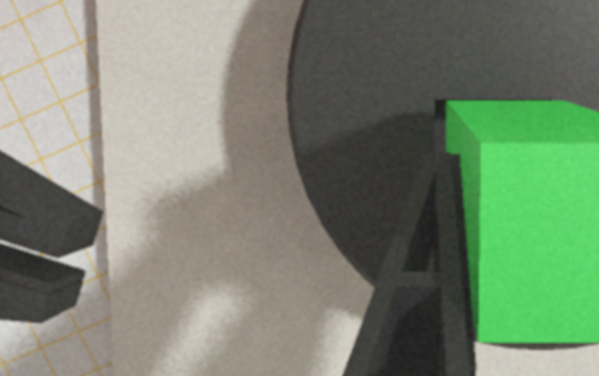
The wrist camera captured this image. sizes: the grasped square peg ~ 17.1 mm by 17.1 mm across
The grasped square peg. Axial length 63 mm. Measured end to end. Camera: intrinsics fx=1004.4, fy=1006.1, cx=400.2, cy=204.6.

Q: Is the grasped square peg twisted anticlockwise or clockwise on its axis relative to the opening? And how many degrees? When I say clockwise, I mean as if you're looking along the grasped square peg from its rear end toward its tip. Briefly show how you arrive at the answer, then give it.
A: Across its tip, its midline runs from [446, 159] to [563, 159]
Matched to the opening, that would run from [446, 159] to [563, 159]
So it's rolled about 0°
Final answer: 0 degrees
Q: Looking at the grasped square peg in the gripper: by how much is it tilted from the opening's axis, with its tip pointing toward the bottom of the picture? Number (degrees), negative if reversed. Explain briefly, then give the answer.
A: Tip at [505, 159]
50 mm back along its center line: [557, 218]
If it were straight, that would be at [557, 218]
The difference has a component of 0.0 px toward the bottom of the picture
At about 10.17 px/mm, that's 0.0 / 10.17 = 0.0 mm
Its rear end leans asin(0.0 / 50) = 0° that way
Final answer: 0
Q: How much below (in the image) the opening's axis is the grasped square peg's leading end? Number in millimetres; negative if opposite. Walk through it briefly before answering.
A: Tip at [505, 159], opening at [492, 157]
Gap along the axis ≈ 13.3 mm
Pushed straight in, it lands at [496, 150]
Its miss has a component of 7.1 px toward the top of the picture
Scale that way ≈ 6.26 px/mm
Offset = 7.1 / 6.26 = 1.1 mm
Final answer: -1.1
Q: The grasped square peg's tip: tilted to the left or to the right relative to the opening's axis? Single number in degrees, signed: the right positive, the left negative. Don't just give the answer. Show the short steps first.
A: Tip at [505, 159]
50 mm back along its center line: [557, 218]
If it were straight, that would be at [557, 218]
The difference has a component of 0.0 px to the right
At about 10.3 px/mm, that's 0.0 / 10.3 = 0.0 mm
Its rear end leans asin(0.0 / 50) = 0° that way
Final answer: 0
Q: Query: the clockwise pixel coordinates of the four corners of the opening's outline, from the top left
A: [434, 98], [552, 98], [549, 215], [434, 215]
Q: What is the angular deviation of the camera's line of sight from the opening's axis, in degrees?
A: 8 degrees
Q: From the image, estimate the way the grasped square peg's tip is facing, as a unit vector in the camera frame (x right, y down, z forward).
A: [0.00, -0.16, 0.99]
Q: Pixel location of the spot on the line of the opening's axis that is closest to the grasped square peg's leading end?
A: [501, 167]
